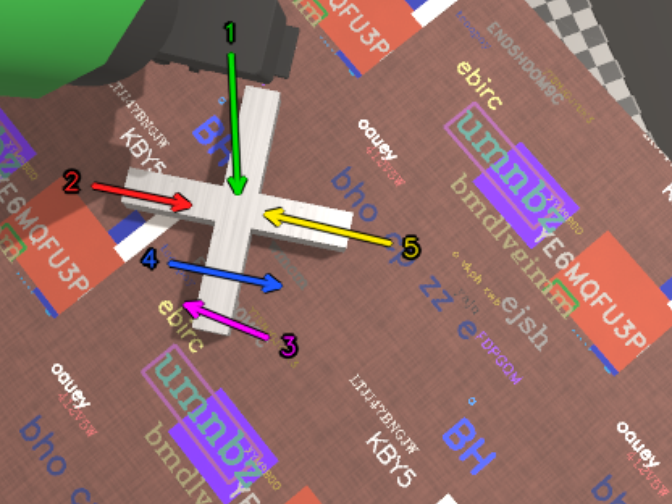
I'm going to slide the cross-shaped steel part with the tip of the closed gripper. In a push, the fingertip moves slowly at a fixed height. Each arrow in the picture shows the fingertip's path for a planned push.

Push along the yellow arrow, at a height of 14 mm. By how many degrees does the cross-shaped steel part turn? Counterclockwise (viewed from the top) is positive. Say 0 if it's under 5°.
0

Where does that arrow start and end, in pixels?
From (389, 243) to (267, 214)
